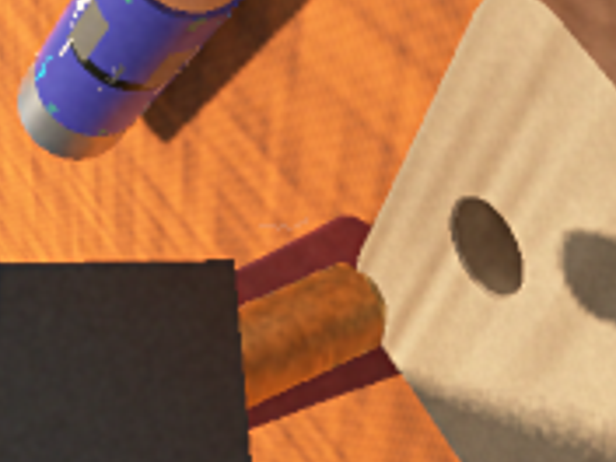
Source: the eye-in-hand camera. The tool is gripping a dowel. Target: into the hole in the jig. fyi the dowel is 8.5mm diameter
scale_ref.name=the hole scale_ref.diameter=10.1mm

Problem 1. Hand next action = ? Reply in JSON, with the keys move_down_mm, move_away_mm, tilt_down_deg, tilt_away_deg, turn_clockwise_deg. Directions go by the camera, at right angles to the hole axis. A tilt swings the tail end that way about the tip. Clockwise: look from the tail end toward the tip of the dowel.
{"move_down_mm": 0.0, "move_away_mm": 0.0, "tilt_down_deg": -1, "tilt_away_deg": 0, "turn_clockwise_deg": 0}
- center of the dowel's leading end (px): (369, 299)
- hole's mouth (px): (485, 248)
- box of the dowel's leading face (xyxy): [351, 272, 387, 326]
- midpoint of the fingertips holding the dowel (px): (117, 390)
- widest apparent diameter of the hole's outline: 106 px
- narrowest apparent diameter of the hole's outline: 56 px
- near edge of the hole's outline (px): (512, 236)
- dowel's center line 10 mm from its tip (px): (279, 340)
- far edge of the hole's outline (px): (460, 259)
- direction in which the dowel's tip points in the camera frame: [0.87, -0.34, 0.35]
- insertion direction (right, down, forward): [0.88, -0.33, 0.34]
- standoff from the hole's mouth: 13.6 mm
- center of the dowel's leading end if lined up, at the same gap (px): (369, 299)
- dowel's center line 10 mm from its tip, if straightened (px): (278, 339)
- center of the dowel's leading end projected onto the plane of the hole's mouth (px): (485, 248)
